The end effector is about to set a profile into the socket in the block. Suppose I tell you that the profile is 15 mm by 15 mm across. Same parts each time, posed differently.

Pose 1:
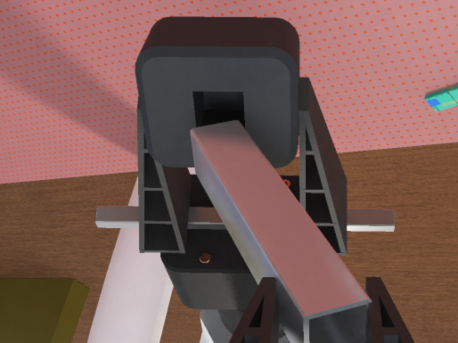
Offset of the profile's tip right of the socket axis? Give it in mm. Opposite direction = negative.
1
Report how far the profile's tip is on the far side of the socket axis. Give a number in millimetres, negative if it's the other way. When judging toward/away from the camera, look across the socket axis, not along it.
1
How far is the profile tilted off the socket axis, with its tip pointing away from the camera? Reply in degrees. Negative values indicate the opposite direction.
8
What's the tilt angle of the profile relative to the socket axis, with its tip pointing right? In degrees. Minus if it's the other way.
-21
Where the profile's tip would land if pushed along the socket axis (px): [223, 119]

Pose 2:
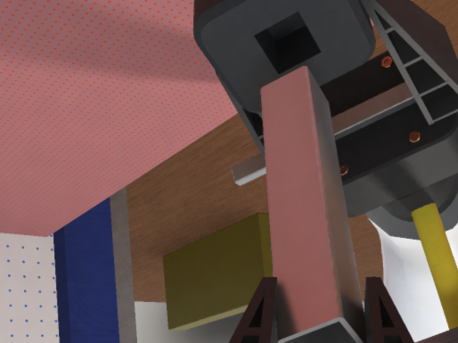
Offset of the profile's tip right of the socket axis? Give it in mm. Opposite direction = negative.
0
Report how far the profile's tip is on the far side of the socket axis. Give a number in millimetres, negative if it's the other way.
0
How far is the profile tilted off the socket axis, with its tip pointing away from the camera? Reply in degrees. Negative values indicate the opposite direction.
0
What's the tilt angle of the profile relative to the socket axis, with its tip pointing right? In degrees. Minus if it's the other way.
0
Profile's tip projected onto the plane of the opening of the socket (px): [288, 43]

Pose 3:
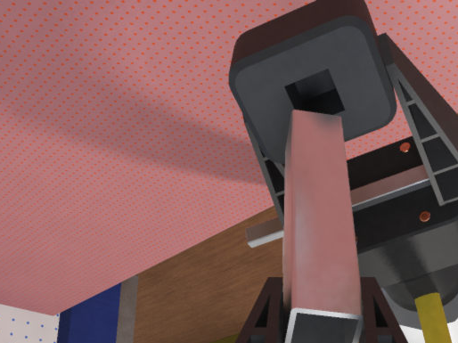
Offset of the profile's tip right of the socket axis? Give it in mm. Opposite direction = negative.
-1
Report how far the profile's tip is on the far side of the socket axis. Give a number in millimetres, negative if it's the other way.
-2
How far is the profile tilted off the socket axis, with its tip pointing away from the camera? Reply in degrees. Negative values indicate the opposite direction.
0
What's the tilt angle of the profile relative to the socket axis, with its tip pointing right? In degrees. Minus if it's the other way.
-1
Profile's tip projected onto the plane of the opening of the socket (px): [312, 93]

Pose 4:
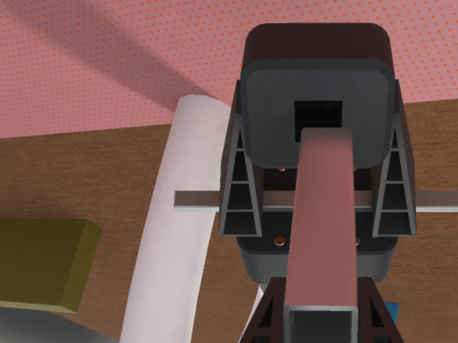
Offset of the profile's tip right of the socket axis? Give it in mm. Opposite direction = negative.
3
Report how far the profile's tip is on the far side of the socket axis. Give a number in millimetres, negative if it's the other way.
-3
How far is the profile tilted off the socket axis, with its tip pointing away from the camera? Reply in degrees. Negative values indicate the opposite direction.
10
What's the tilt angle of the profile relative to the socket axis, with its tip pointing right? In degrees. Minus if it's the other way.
1
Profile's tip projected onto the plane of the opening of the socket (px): [326, 112]

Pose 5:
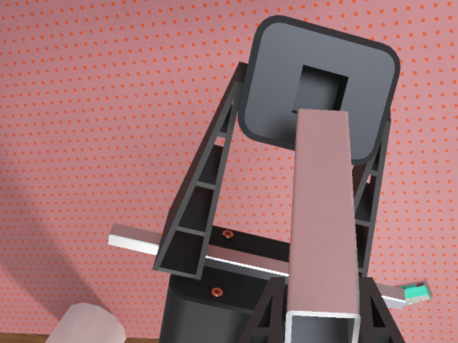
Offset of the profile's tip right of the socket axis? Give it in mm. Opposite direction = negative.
-2
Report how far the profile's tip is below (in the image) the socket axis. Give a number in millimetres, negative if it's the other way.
10
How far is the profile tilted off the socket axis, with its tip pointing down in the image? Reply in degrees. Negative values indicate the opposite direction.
-22
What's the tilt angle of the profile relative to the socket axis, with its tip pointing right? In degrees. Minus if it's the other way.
5
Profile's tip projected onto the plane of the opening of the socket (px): [313, 125]
